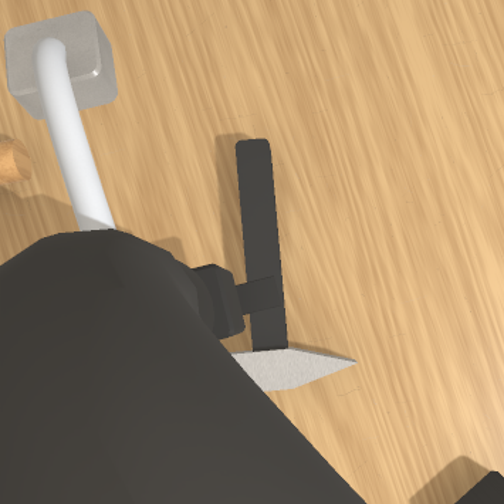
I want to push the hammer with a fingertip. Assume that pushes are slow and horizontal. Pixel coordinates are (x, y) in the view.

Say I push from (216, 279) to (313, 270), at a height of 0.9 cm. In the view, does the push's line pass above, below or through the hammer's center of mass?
Above it

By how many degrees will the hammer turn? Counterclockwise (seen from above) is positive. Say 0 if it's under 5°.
-42
